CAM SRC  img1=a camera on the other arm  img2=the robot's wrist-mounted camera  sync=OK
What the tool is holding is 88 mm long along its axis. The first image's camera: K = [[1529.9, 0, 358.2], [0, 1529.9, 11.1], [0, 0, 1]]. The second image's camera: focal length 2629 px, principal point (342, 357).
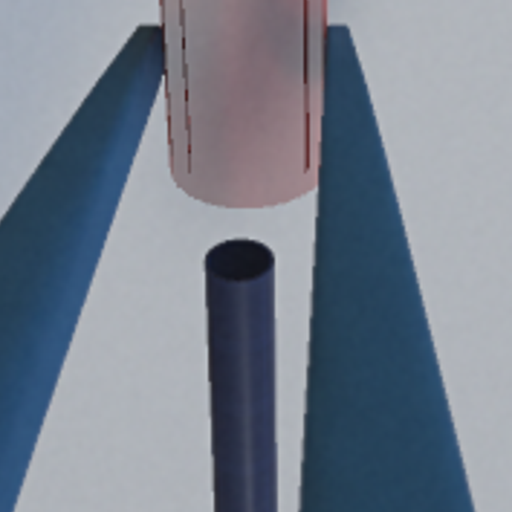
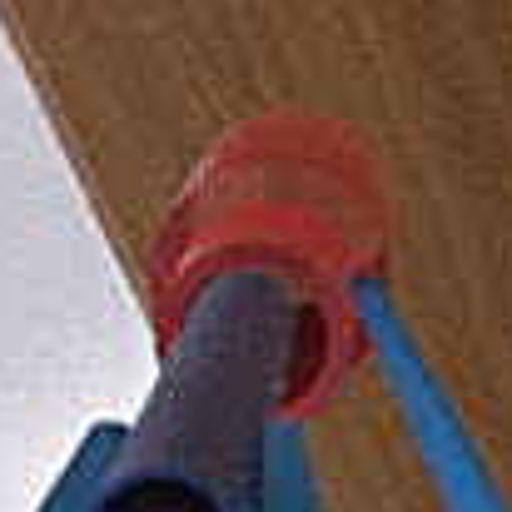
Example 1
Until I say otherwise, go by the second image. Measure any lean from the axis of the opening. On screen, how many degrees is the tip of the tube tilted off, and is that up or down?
2°, down
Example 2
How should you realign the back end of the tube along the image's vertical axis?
Tilt it down
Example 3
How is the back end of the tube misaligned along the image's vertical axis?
Tilted up
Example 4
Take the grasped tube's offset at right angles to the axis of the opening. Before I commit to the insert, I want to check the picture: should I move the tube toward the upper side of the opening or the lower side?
Move it toward the lower side in the picture.
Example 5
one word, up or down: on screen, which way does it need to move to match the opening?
down
